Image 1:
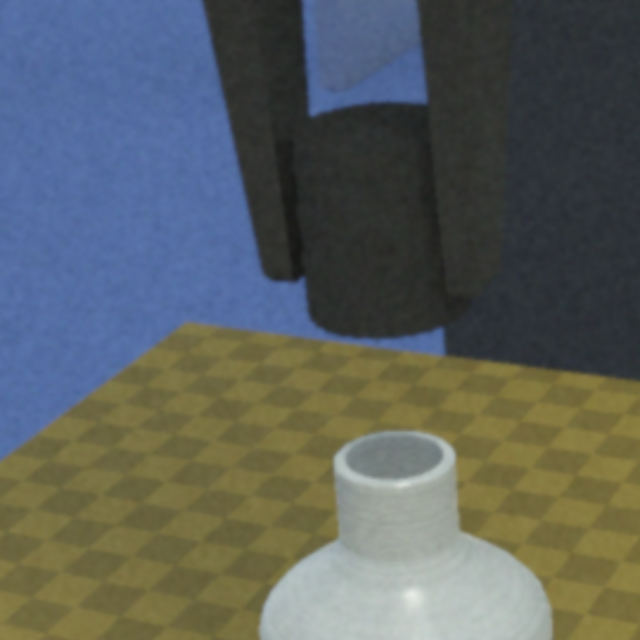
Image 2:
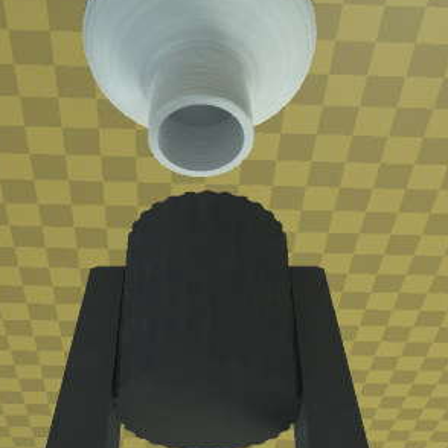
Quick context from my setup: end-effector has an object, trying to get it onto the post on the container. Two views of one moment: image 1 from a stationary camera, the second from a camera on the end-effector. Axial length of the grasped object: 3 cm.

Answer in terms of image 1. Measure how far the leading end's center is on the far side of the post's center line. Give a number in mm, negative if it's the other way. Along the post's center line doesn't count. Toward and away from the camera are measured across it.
0
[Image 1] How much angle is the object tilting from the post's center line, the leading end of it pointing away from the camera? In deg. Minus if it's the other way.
+0.3
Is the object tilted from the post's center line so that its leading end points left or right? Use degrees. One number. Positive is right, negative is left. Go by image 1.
+0.9
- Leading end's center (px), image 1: (389, 306)
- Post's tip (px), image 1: (394, 456)
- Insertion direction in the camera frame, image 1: [0.08, 0.92, 0.39]
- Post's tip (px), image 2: (200, 139)
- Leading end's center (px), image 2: (207, 246)
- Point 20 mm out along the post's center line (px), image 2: (201, 217)
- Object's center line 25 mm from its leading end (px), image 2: (207, 381)
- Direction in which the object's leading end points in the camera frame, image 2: [0.00, -0.76, 0.65]
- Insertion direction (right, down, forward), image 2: [-0.01, -0.75, 0.66]
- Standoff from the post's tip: 26 mm
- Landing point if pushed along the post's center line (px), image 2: (205, 139)
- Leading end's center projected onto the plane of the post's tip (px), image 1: (399, 457)
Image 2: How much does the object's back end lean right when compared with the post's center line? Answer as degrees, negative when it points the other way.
-0.7
